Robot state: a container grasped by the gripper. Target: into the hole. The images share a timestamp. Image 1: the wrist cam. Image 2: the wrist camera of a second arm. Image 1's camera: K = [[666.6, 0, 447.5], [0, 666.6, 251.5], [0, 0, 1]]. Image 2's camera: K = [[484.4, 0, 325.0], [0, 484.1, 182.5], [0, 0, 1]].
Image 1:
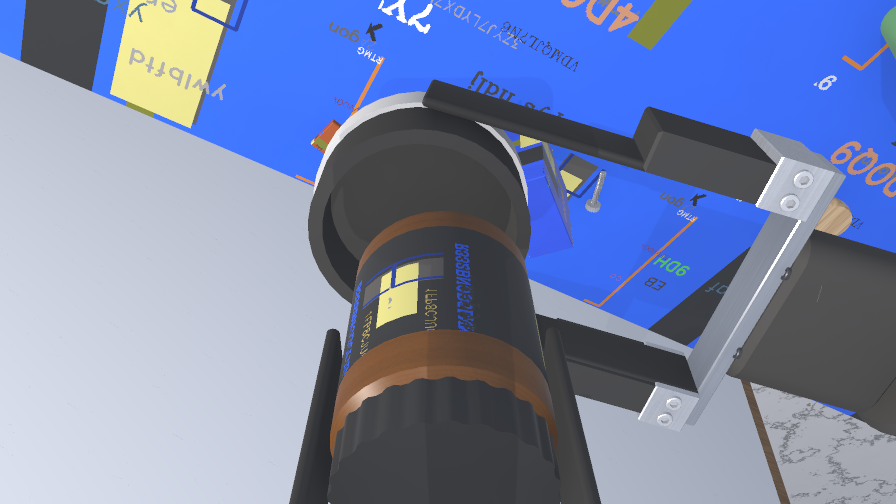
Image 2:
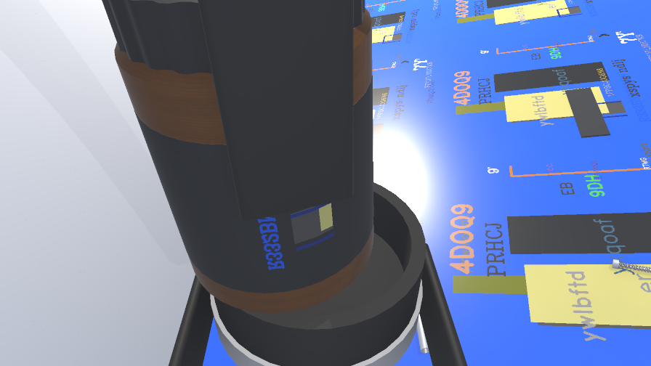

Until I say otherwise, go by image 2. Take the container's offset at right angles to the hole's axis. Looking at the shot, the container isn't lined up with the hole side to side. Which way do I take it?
Right
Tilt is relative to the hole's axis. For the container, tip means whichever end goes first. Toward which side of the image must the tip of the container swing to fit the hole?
Left
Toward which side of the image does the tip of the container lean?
Right
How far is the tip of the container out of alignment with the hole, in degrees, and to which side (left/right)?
4 degrees, right
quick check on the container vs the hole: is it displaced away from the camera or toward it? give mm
toward the camera, 9.4 mm
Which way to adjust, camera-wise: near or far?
Far.
